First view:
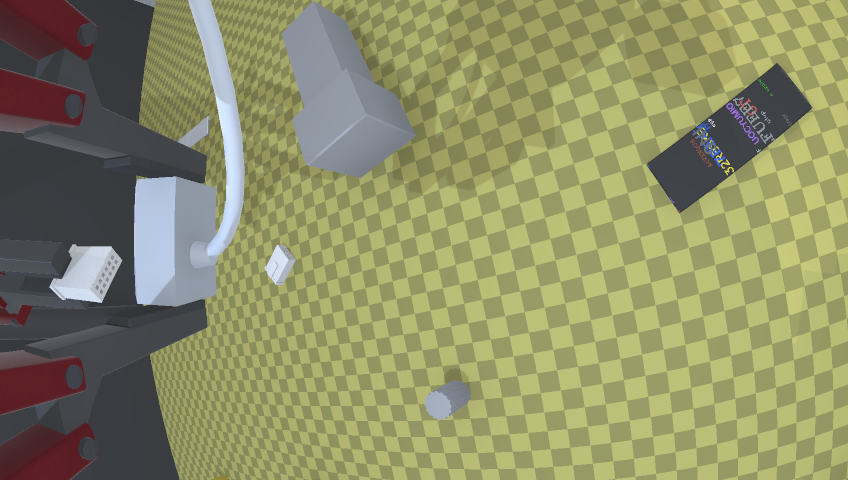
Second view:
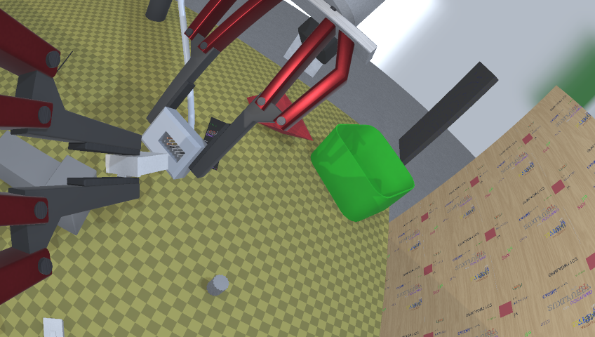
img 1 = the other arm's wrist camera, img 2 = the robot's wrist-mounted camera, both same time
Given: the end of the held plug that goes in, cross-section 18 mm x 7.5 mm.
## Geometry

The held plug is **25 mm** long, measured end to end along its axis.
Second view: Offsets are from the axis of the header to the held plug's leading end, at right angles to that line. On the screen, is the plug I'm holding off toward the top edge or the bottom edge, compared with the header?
bottom
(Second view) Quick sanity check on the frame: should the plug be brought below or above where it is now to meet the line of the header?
Above
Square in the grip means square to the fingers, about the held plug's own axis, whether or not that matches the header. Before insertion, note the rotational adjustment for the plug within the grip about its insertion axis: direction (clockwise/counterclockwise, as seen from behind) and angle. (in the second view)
Counterclockwise, 3°
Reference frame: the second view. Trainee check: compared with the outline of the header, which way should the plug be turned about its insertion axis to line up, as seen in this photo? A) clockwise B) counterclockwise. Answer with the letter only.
A
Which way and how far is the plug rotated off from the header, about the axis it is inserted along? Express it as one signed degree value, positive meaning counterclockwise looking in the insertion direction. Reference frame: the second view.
+41°
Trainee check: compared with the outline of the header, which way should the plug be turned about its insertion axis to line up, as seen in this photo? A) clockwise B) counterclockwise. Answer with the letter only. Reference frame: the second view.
A
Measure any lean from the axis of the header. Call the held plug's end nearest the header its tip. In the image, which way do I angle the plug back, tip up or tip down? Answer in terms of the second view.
Tip down
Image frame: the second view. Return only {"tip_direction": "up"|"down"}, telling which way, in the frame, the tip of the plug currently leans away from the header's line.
{"tip_direction": "up"}
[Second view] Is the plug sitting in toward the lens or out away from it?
in
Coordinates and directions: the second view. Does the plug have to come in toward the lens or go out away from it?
out
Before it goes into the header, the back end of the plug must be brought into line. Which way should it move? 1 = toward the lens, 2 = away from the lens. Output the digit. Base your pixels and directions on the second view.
1
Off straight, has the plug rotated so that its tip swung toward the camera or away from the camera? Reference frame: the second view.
Toward the camera
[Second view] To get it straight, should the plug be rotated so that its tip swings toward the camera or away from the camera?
Away from the camera
